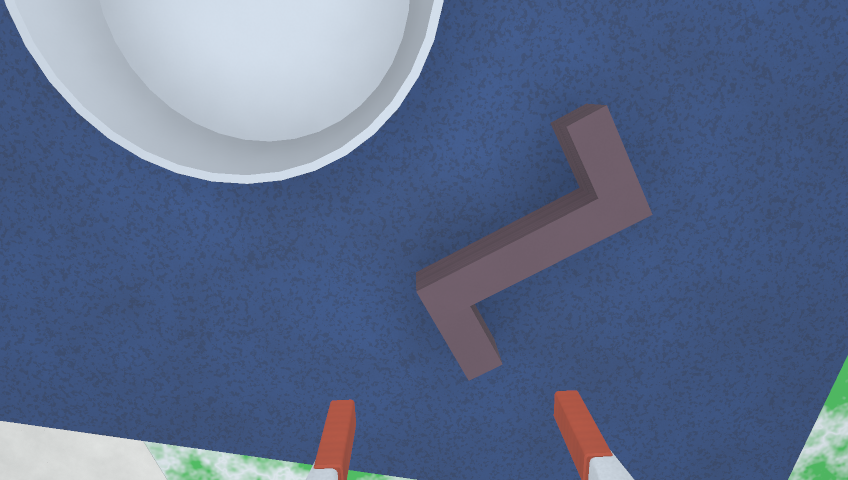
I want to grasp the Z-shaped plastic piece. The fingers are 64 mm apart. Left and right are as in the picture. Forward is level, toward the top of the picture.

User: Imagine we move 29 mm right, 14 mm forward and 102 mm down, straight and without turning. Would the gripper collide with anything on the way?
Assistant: Yes.

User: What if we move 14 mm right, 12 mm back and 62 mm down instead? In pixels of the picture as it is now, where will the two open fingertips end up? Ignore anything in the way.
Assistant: [403, 350] and [546, 344]

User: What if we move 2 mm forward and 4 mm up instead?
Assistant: [353, 413] and [557, 405]

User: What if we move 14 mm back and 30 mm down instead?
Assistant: [365, 396] and [530, 389]

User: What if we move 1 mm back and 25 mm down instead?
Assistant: [362, 372] and [535, 365]

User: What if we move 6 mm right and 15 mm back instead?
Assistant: [375, 451] and [568, 443]

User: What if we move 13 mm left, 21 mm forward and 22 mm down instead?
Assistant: [323, 321] and [505, 314]

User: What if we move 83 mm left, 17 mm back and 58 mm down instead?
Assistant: [180, 367] and [326, 361]
